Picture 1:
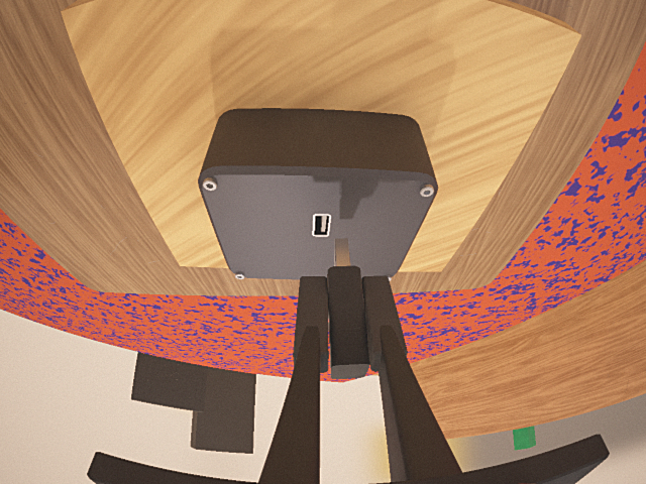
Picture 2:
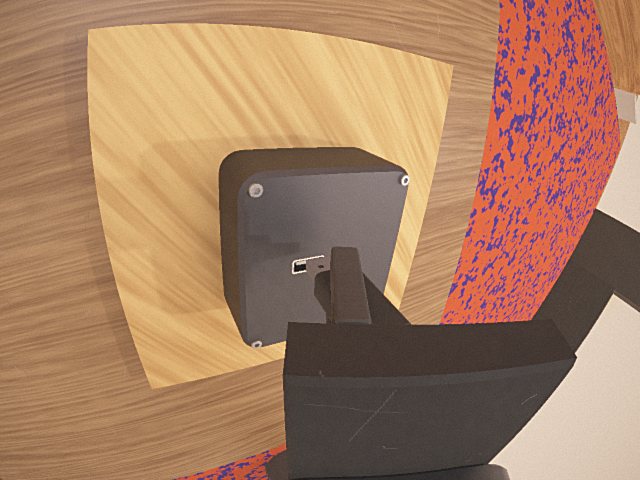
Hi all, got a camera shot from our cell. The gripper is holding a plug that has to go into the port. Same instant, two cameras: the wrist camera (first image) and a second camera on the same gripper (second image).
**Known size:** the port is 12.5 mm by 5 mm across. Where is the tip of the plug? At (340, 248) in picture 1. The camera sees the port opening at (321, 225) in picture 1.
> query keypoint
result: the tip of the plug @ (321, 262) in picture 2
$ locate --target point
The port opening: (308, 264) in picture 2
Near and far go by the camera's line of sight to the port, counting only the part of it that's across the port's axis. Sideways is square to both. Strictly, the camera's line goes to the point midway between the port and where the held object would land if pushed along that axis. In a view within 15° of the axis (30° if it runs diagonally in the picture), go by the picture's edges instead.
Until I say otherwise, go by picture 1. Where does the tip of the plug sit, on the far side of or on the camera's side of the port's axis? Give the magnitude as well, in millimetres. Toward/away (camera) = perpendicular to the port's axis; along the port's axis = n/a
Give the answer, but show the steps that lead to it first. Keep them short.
Picture 1: leading end at (340, 248), port at (321, 225)
Picture 2: leading end at (321, 262), port at (308, 264)
Let g be the gap along the axis, d the offset away from picture 1's camera, and s the offset to the right in picture 1
s ≈ 6.6 mm
In picture 1 it looks 7.9 mm out along the axis: 0.81 g + 0.58 d - 0.02 s = 7.9
In picture 2 it looks 4.0 mm across the axis (right is positive): 0.84 d + 0.54 s = 4.0
Solving: g = 9.5 mm, d = 0.5 mm
Final answer: Far side, 0.5 mm
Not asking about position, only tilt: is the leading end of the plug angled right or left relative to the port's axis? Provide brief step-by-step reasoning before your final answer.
Leading end at (340, 248)
30 mm back along its center line: (346, 329)
If it were straight, that would be at (343, 332)
The difference has a component of 2.6 px right
At about 3.32 px/mm, that's 2.6 / 3.32 = 0.8 mm
Its back end leans asin(0.8 / 30) = 2° that way, so its leading end points left
Final answer: Left
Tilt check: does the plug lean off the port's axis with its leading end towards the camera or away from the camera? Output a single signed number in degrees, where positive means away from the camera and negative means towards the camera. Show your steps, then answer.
If it were straight, the plug would be seen about 58° from end-on
It's seen about 54° from end-on
Its back end leans 58 - 54 = 4° towards the camera, so its leading end points away from the camera
Final answer: 4
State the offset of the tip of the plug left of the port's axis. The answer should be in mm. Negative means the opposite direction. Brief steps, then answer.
Leading end at (340, 248), port at (321, 225)
Gap along the axis ≈ 9.5 mm
Pushed straight in, it lands at (339, 226)
Its miss has a component of 18.4 px right
Scale that way ≈ 2.78 px/mm
Offset = 18.4 / 2.78 = 6.6 mm
Final answer: -6.6
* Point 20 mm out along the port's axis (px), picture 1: (321, 275)
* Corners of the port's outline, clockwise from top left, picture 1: (315, 214), (329, 215), (327, 235), (313, 235)
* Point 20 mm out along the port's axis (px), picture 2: (333, 293)
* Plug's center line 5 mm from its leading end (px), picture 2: (327, 269)
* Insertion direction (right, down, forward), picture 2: [-0.46, -0.46, 0.76]
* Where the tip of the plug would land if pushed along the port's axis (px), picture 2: (309, 249)
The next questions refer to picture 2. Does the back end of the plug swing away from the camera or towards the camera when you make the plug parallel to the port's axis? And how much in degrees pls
Away, 4°
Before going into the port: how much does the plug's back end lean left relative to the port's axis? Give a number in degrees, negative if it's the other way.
3
